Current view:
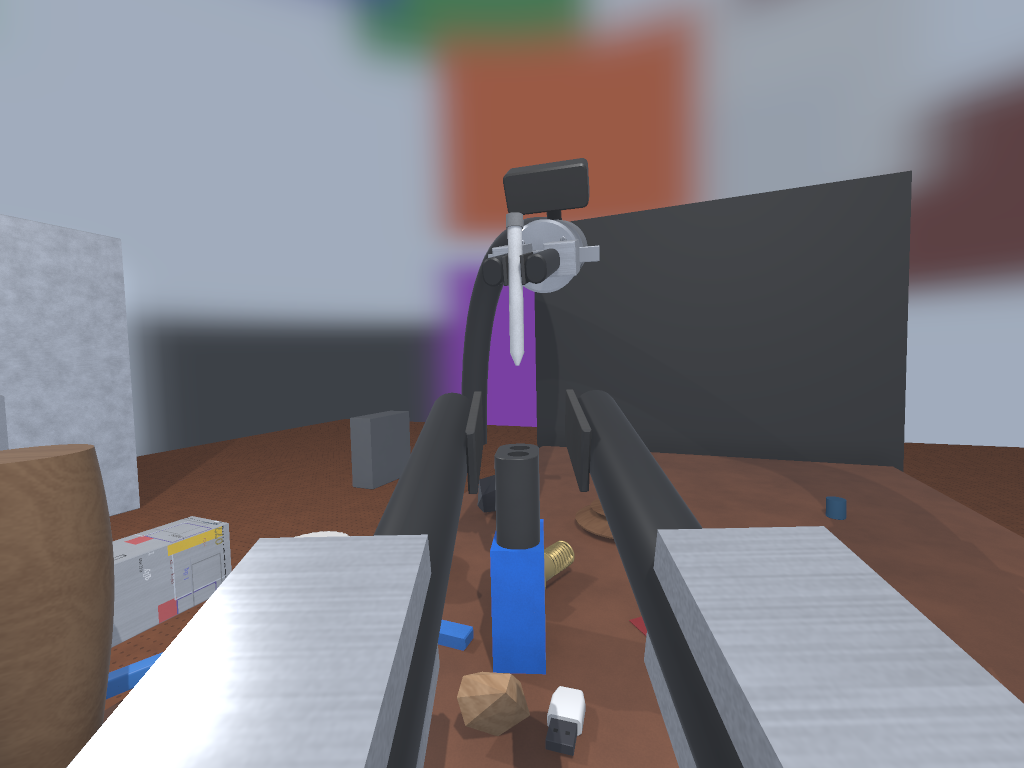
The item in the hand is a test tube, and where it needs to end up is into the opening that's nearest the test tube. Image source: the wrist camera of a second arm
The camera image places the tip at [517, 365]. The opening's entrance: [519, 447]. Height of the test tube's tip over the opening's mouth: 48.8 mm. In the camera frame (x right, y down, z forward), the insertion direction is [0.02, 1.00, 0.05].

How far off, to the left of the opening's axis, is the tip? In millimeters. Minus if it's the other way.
0.4
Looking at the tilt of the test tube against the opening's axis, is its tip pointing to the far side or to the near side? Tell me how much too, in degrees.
Far side, 0.3°
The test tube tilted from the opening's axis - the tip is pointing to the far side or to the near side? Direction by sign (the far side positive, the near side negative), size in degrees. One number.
0.3
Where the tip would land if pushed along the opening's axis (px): [519, 447]
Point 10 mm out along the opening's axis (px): [519, 431]
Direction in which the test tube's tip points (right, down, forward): [0.02, 1.00, 0.06]
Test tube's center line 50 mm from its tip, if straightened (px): [515, 280]
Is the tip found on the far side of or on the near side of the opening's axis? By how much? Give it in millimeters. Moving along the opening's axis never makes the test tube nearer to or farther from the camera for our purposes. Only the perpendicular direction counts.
Unclear from this view: somewhere between 7.0 mm to the near side and 6.0 mm to the far side. I'd look again from closer, or from another side.
